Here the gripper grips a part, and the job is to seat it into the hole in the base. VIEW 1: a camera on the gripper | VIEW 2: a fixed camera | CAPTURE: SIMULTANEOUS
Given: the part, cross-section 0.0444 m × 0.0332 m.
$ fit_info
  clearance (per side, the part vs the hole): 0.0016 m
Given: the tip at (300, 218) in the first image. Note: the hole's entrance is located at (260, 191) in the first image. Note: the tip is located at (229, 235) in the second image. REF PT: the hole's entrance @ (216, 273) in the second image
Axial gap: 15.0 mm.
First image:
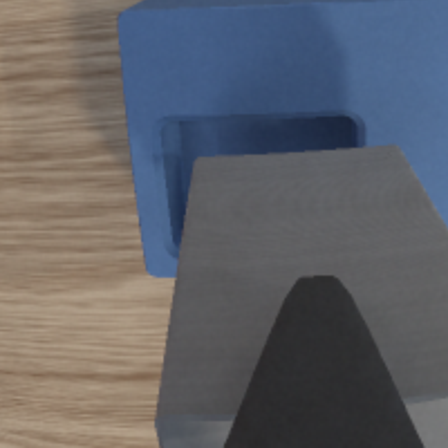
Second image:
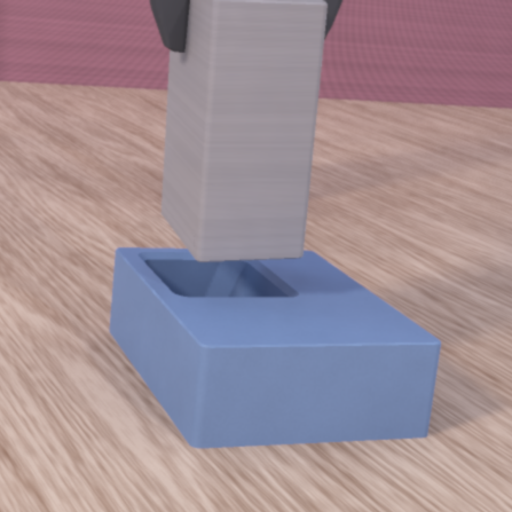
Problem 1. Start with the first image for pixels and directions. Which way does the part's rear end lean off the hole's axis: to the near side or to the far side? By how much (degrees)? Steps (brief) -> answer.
If it were straight, the part would be seen about 27° from end-on
It's seen about 30° from end-on
Its rear end leans 30 - 27 = 3° to the far side, so its tip points to the near side
Final answer: 3 degrees to the far side
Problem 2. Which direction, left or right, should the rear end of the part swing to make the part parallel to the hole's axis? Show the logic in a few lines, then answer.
Tip at (300, 218)
20 mm back along its center line: (309, 266)
If it were straight, that would be at (299, 262)
The difference has a component of 10.3 px right
At about 5.22 px/mm, that's 10.3 / 5.22 = 2.0 mm
Its rear end leans asin(2.0 / 20) = 6° that way, so its tip points left
Final answer: left
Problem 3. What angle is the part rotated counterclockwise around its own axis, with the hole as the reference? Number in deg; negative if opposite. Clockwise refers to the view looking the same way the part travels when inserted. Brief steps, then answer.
Across its tip, its midline runs from (201, 222) to (397, 209)
Matched to the hole, that would run from (202, 223) to (397, 207)
So it's rolled about 1° clockwise
Final answer: -1
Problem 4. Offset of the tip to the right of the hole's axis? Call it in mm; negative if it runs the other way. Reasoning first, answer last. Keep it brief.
Tip at (300, 218), hole at (260, 191)
Gap along the axis ≈ 15.0 mm
Pushed straight in, it lands at (301, 190)
Its miss has a component of 39.9 px right
Scale that way ≈ 4.15 px/mm
Offset = 39.9 / 4.15 = 9.6 mm
Final answer: 9.6
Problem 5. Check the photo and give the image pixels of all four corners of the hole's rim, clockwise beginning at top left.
(157, 123), (357, 117), (361, 250), (172, 254)
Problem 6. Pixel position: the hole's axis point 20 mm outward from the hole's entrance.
(254, 228)
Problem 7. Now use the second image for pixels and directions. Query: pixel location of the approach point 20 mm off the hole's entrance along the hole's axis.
(222, 212)
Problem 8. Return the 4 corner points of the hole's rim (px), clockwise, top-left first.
(141, 253), (246, 254), (295, 295), (181, 295)
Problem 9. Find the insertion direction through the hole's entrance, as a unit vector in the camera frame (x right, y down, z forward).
[-0.11, 0.96, 0.25]
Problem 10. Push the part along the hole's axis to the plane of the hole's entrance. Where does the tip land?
(225, 282)
